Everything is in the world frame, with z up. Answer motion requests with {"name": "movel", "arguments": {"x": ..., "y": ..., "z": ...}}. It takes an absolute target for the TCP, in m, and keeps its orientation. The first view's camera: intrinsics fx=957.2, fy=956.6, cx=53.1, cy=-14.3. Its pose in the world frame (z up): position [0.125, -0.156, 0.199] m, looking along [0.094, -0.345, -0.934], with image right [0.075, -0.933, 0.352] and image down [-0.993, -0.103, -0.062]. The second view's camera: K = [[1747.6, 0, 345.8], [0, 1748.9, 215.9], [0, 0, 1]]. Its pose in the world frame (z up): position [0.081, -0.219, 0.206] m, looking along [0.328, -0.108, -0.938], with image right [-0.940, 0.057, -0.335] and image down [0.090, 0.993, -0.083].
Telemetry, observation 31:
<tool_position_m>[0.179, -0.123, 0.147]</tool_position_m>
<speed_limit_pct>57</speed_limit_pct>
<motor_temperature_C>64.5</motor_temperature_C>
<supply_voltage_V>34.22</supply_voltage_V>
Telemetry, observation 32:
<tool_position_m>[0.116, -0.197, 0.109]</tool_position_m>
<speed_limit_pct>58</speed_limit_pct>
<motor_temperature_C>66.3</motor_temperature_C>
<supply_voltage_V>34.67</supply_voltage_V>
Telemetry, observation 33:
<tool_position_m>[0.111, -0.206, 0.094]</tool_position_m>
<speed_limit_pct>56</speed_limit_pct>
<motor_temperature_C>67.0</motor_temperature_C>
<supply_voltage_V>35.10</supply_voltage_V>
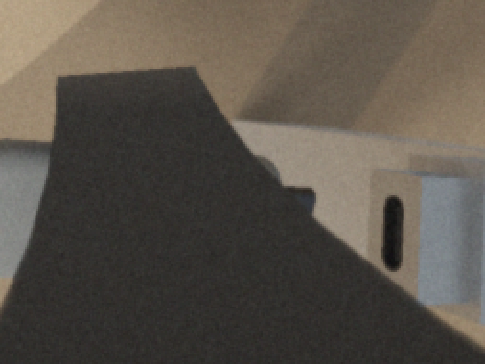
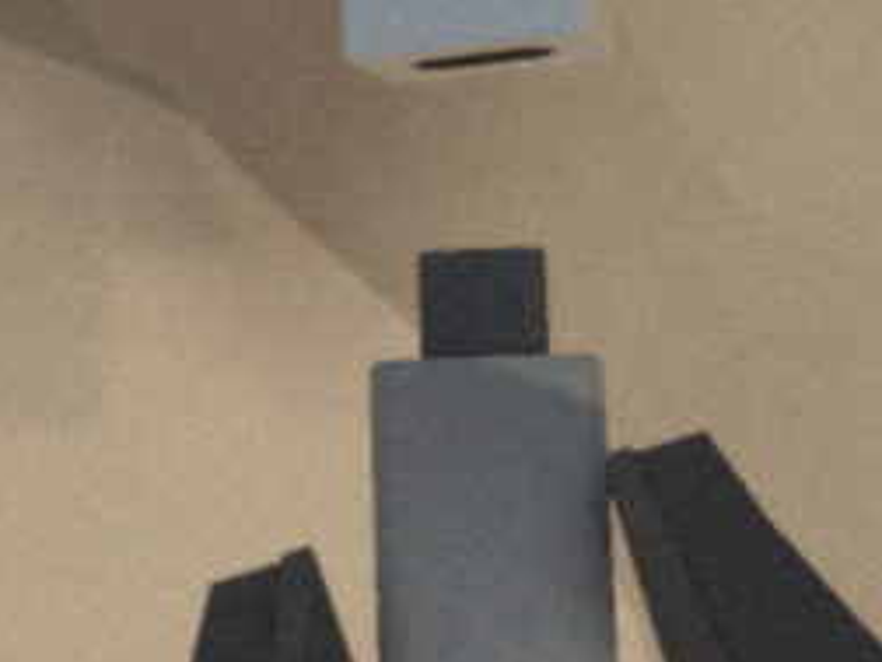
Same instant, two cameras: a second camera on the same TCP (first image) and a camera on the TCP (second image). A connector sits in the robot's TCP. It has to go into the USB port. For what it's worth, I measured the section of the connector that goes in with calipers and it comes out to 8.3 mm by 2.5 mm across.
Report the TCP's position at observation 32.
[0.116, -0.197, 0.109]

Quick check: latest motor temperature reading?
67.0 C

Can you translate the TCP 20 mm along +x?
{"name": "movel", "arguments": {"x": 0.131, "y": -0.206, "z": 0.094}}

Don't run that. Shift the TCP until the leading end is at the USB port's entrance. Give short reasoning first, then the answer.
Now at [0.111, -0.206, 0.094]
Move by [-0.001, -0.012, 0.001]
x: 0.111 - 0.001 = 0.110
y: -0.206 - 0.012 = -0.218
z: 0.094 + 0.001 = 0.095
=> {"name": "movel", "arguments": {"x": 0.110, "y": -0.218, "z": 0.095}}
